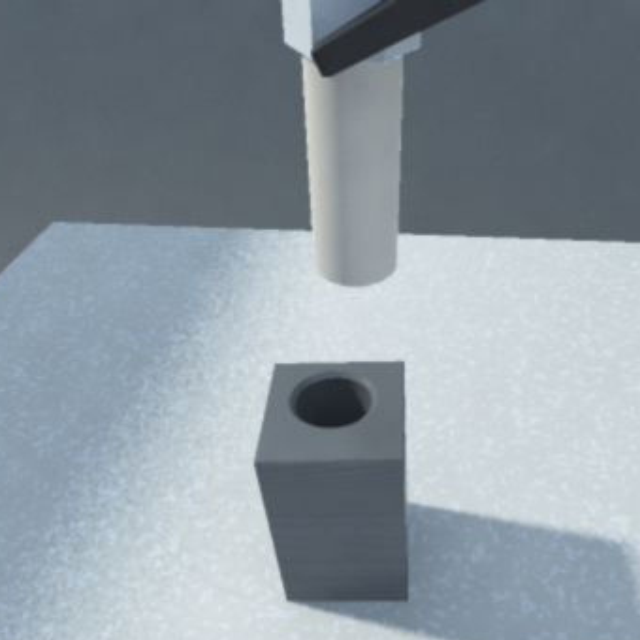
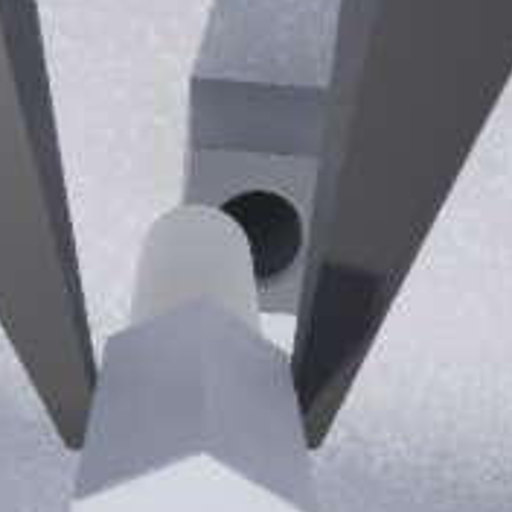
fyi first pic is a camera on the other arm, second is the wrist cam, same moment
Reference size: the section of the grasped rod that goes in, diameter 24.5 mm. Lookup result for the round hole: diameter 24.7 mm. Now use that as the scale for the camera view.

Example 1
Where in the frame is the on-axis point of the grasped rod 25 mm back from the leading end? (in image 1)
(354, 186)

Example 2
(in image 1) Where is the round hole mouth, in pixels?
(333, 398)

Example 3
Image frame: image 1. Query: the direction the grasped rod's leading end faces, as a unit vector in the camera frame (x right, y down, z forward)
[-0.01, 0.73, 0.68]

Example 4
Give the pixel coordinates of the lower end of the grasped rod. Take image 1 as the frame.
(355, 268)

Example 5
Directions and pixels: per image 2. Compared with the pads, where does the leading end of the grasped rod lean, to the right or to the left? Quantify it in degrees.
0.0°

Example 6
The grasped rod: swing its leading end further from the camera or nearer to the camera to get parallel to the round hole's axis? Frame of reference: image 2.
Nearer

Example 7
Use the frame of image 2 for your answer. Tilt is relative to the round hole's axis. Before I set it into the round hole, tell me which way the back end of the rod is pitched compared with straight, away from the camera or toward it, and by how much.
Toward the camera by 3.3°

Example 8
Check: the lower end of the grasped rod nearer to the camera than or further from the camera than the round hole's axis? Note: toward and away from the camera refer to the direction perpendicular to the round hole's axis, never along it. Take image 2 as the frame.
Nearer

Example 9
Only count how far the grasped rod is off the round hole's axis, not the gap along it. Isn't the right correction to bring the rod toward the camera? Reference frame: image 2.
No

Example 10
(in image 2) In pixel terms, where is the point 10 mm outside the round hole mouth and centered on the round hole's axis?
(259, 254)

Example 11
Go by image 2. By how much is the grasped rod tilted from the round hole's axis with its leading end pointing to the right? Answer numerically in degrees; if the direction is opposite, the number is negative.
0.5

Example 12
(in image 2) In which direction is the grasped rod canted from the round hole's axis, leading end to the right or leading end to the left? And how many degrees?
Right, 0.5°

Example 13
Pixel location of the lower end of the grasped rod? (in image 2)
(195, 258)

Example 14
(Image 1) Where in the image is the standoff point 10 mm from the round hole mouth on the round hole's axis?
(330, 373)

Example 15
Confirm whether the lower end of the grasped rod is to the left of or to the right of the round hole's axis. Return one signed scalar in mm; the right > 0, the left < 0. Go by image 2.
-15.1

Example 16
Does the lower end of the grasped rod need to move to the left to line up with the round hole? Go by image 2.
No

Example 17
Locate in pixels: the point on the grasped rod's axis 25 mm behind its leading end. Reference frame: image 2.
(194, 304)

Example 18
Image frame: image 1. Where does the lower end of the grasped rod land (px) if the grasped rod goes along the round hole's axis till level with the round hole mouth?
(363, 364)

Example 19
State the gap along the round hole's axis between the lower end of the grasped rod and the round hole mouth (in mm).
35.9 mm

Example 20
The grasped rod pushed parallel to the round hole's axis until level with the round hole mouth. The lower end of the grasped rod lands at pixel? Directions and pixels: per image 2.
(193, 201)

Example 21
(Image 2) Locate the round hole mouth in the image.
(256, 239)
